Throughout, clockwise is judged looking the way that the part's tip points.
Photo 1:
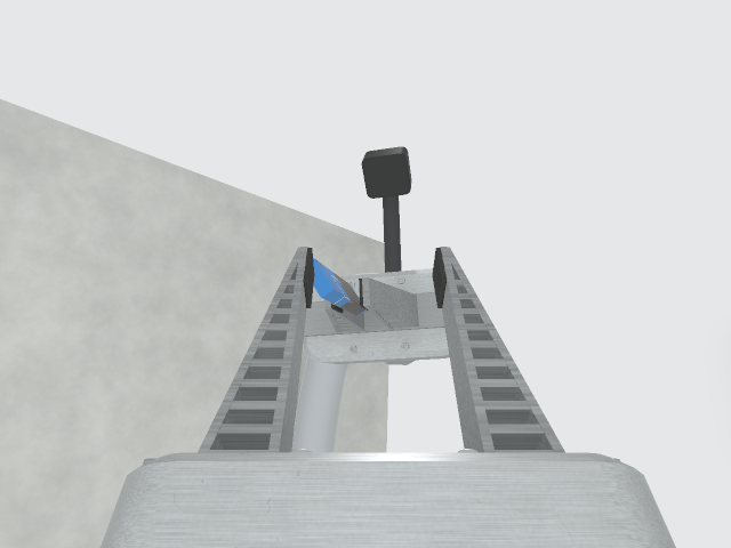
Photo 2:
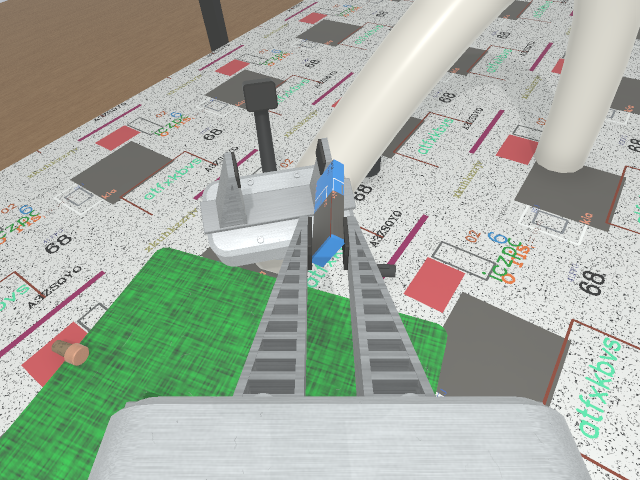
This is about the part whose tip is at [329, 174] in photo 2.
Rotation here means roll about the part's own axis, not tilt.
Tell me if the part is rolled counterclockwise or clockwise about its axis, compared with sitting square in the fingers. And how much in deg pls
30 degrees clockwise
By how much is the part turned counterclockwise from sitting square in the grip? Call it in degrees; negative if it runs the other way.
-30
